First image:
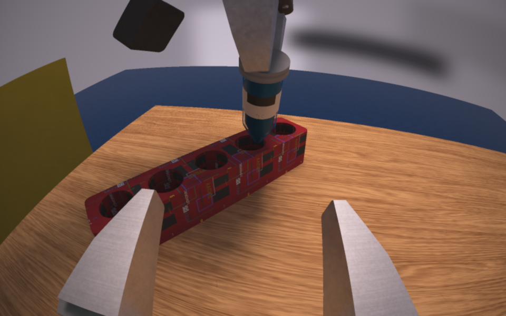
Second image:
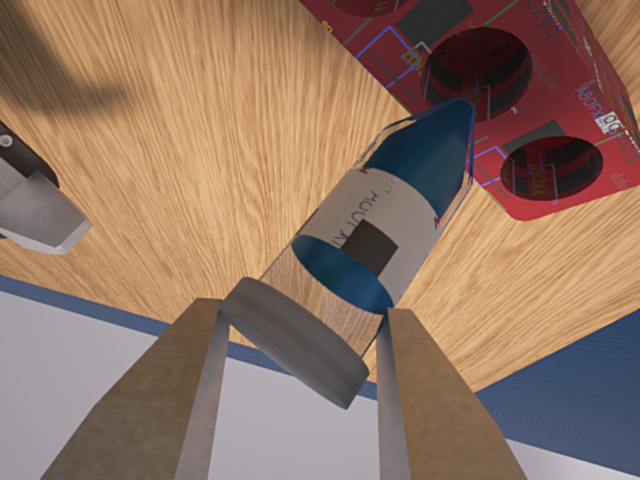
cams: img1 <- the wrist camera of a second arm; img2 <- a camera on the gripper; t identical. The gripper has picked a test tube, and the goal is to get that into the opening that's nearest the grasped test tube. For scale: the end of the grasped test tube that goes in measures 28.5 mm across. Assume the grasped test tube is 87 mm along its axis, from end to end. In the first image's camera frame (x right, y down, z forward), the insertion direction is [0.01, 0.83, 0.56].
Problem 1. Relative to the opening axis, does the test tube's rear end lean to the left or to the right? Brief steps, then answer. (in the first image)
Tip at (257, 140)
50 mm back along its center line: (261, 99)
If it were straight, that would be at (257, 88)
The difference has a component of 3.0 px to the right
At about 1.26 px/mm, that's 3.0 / 1.26 = 2.4 mm
Its rear end leans asin(2.4 / 50) = 3° that way, so its tip points to the left
So: right

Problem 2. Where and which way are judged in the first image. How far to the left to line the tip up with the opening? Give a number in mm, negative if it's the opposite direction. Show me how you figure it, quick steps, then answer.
Tip at (257, 140), opening at (250, 142)
Gap along the axis ≈ 3.2 mm
Pushed straight in, it lands at (257, 143)
Its miss has a component of 7.2 px to the right
Scale that way ≈ 1.07 px/mm
Offset = 7.2 / 1.07 = 6.7 mm
So: 6.7

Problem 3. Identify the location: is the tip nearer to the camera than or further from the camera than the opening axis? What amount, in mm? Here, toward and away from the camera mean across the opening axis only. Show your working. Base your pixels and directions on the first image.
The first image: tip at (257, 140), opening at (250, 142)
The second image: tip at (463, 107), opening at (473, 80)
Let g be the gap along the axis, d the offset away from the first image's camera, and s the offset to the right in the first image
s ≈ 6.7 mm
In the first image it looks 1.9 mm out along the axis: 0.86 g + 0.51 d - 0.01 s = 1.9
In the second image it looks -2.3 mm across the axis (right is positive): 1.0 d - 0.09 s = -2.3
Solving: g = 3.3 mm, d = -1.7 mm
So: 1.7 mm nearer

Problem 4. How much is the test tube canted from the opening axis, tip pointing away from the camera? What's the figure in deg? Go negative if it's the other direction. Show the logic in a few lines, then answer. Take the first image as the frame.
If it were straight, the test tube would be seen about 60° from end-on
It's seen about 39° from end-on
Its rear end leans 60 - 39 = 21° nearer to the camera, so its tip points further from the camera
So: 21
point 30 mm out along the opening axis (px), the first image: (249, 112)
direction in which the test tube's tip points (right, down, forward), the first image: [-0.04, 0.56, 0.83]
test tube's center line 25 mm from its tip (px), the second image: (422, 163)
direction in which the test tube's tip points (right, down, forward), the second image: [0.58, -0.73, 0.36]
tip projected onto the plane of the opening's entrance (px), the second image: (463, 100)
